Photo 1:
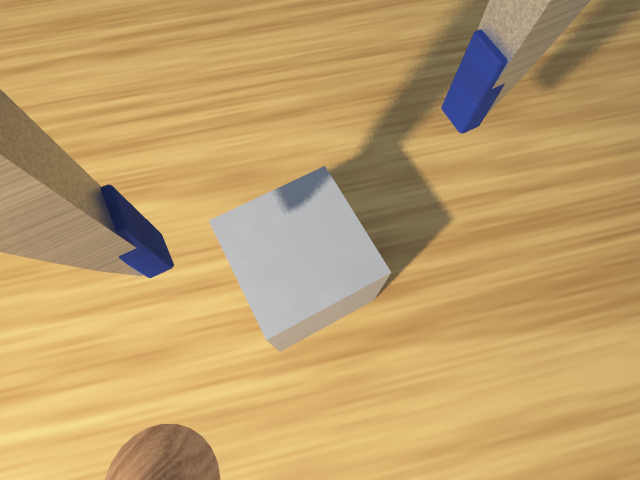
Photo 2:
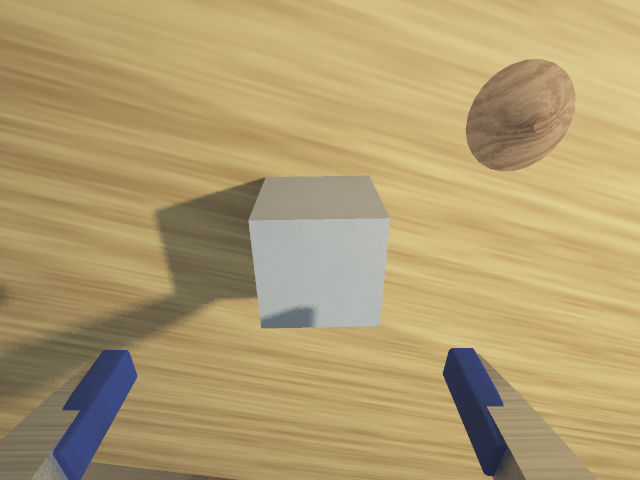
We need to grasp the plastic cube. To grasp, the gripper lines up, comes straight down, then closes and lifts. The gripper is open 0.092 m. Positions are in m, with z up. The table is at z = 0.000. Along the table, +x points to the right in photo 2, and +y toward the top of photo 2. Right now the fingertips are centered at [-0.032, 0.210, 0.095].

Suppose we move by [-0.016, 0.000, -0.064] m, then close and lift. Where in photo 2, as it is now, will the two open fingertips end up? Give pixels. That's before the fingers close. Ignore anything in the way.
[163, 254] and [362, 254]

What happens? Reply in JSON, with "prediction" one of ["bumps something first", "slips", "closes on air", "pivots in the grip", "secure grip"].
{"prediction": "bumps something first"}

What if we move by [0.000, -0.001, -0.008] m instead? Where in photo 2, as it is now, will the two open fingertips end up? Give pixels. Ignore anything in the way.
[146, 346] and [435, 345]

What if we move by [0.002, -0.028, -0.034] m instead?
[192, 347] and [409, 346]

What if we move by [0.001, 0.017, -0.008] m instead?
[134, 299] and [448, 299]
